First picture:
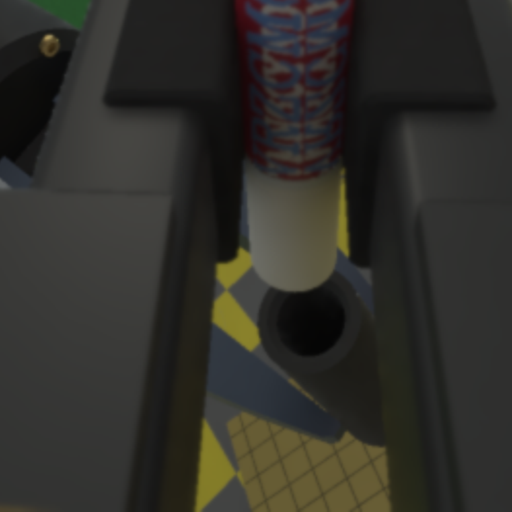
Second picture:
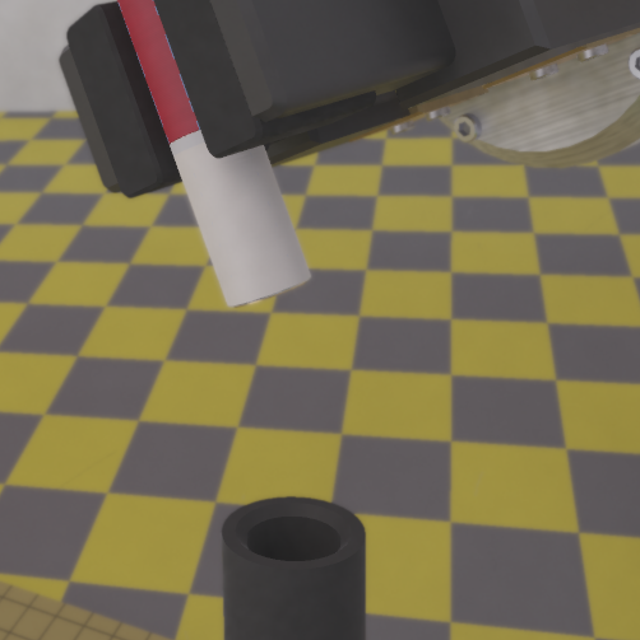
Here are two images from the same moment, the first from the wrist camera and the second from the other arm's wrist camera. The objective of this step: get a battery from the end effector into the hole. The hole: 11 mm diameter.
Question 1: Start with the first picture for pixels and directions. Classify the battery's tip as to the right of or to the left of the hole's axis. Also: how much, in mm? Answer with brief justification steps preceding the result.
Tip at (293, 255), hole at (307, 317)
Gap along the axis ≈ 26.2 mm
Pushed straight in, it lands at (353, 331)
Its miss has a component of 43.8 px right
Scale that way ≈ 6.54 px/mm
Offset = 43.8 / 6.54 = 6.7 mm
Final answer: Right, 6.7 mm
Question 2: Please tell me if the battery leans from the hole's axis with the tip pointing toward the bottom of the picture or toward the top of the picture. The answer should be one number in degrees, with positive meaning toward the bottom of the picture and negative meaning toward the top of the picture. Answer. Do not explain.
7
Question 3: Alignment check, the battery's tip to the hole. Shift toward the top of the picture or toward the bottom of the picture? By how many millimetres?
Up, 3.3 mm
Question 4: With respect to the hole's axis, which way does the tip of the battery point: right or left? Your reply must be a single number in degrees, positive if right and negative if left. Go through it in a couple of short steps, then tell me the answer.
Tip at (293, 255)
30 mm back along its center line: (293, 76)
If it were straight, that would be at (188, 122)
The difference has a component of 102.1 px right
At about 9.87 px/mm, that's 102.1 / 9.87 = 10.3 mm
Its tail end leans asin(10.3 / 30) = 20° that way, so its tip points left
Final answer: -20
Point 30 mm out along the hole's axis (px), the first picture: (230, 227)
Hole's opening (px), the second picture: (293, 530)
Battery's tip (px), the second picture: (270, 293)
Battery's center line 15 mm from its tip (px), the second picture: (227, 174)
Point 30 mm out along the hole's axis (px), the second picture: (290, 277)
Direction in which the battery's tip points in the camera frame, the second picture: [0.34, 0.94, -0.03]
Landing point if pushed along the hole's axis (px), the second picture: (273, 500)
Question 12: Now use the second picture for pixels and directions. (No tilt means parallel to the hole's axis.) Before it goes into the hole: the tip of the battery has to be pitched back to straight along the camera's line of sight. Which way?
Away from the lens
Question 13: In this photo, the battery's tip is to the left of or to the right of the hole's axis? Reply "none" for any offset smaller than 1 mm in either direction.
Left
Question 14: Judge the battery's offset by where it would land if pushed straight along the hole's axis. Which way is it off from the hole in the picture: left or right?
Left
